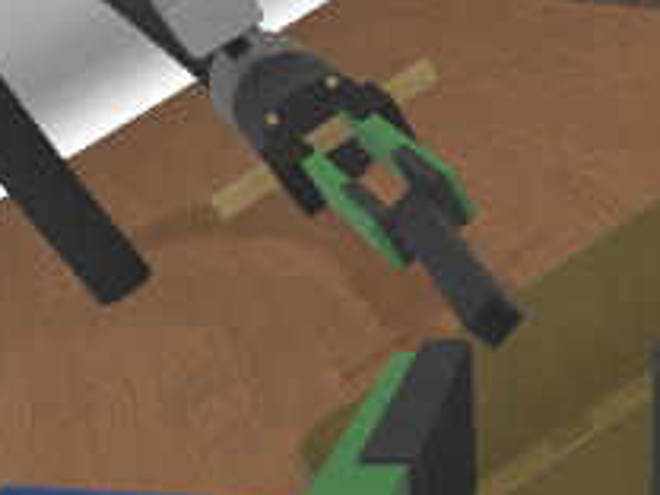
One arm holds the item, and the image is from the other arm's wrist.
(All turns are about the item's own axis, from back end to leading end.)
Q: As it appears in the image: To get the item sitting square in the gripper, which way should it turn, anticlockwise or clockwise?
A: clockwise
